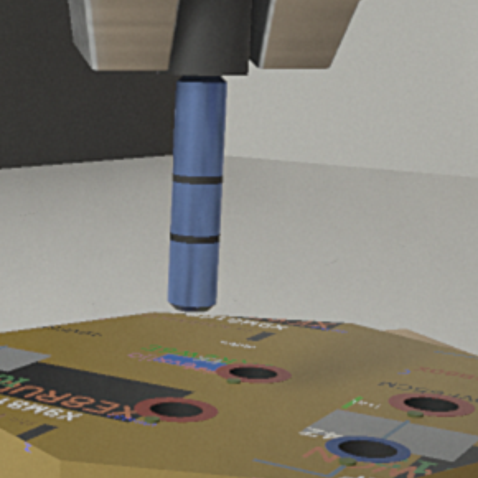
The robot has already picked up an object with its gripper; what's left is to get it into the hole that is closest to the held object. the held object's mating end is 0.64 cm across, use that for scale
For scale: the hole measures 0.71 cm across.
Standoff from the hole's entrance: 14.2 mm
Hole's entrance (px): [176, 409]
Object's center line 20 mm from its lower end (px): [198, 154]
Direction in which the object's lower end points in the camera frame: [-0.02, 0.99, 0.16]
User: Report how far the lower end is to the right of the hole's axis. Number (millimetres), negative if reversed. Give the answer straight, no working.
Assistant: 1.7
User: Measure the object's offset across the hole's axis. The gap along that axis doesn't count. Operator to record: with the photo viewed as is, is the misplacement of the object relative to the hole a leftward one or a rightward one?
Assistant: Rightward
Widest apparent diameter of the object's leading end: 35 px
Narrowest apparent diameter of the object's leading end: 7 px
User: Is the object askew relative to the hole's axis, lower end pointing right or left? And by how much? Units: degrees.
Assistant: 1 degree left
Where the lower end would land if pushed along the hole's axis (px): [188, 414]
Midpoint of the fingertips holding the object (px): [201, 54]
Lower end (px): [191, 308]
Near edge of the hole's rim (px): [175, 417]
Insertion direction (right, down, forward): [0.00, 0.99, 0.16]
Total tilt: 1 degree
